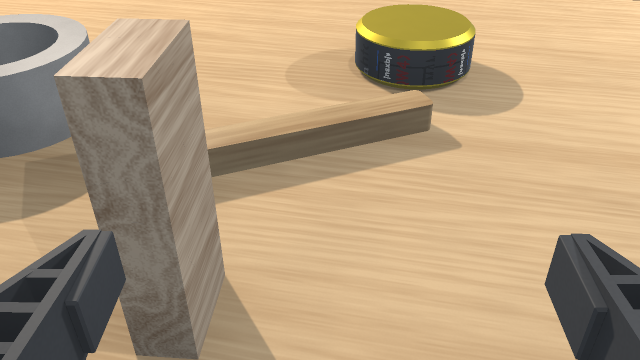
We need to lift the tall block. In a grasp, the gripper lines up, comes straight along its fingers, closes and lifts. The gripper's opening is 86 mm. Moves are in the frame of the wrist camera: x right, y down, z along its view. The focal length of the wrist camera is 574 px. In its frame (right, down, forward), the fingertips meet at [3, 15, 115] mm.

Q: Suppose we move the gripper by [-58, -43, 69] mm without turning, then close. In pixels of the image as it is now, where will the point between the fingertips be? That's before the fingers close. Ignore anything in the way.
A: [146, 93]

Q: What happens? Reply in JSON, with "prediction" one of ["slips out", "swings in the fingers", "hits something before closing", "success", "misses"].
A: {"prediction": "success"}

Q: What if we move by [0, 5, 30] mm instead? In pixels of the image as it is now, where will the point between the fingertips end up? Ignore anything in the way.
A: [330, 262]

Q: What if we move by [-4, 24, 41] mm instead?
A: [315, 325]

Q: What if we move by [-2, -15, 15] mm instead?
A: [322, 182]

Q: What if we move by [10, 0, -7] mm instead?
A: [386, 262]
